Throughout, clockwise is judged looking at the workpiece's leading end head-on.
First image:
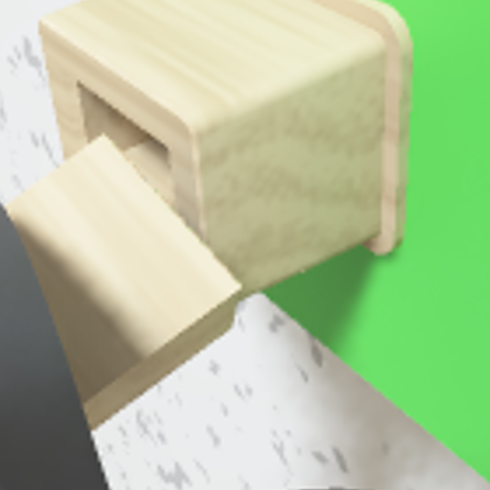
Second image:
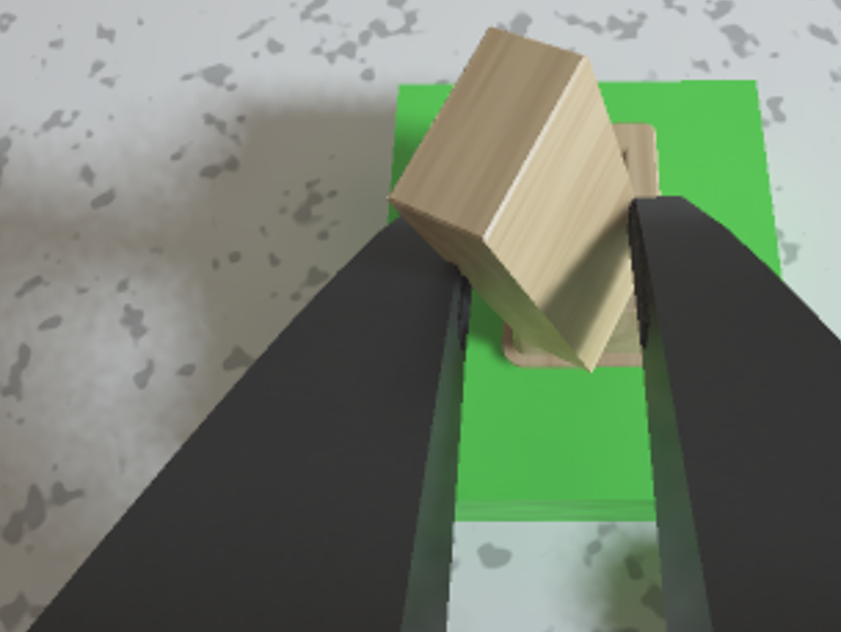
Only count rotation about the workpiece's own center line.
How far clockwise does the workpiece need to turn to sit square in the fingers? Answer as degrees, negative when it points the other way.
+28
